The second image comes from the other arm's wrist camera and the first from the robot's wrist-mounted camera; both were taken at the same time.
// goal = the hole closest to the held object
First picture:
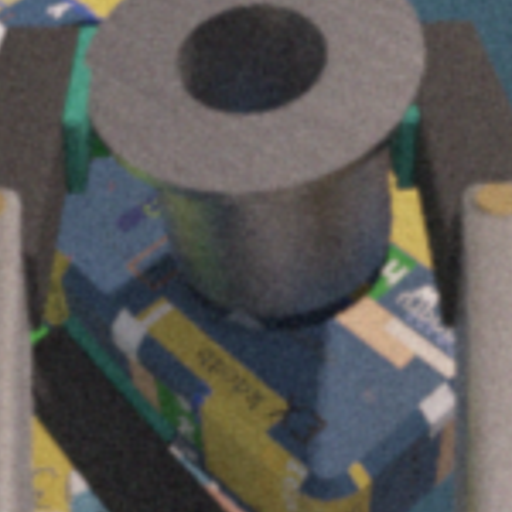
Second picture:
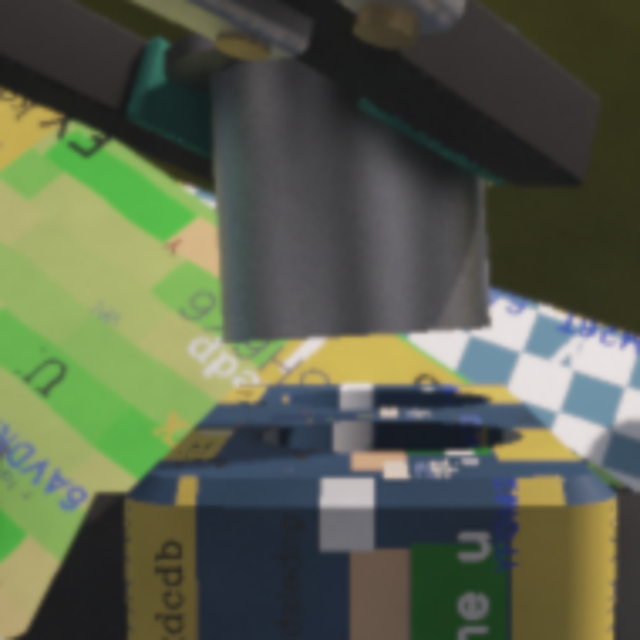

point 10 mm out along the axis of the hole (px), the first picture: [281, 194]
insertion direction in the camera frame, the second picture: [0.00, 1.00, -0.04]
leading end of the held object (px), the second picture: [357, 336]
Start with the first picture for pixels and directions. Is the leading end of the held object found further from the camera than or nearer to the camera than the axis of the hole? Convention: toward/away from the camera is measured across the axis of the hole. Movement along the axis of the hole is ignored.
nearer
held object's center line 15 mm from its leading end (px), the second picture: [349, 191]
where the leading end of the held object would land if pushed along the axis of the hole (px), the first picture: [282, 272]
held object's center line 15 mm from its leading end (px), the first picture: [266, 145]
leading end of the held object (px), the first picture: [280, 223]
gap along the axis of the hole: 10.7 mm
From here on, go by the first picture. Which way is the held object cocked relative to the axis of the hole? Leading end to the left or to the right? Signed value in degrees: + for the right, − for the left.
5
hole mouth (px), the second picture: [391, 435]
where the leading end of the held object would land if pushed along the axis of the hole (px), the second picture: [357, 439]
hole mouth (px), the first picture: [282, 241]
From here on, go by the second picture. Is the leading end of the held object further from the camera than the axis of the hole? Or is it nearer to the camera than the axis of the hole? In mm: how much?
3.6 mm nearer
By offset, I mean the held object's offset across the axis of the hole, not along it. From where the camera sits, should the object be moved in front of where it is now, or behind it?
behind
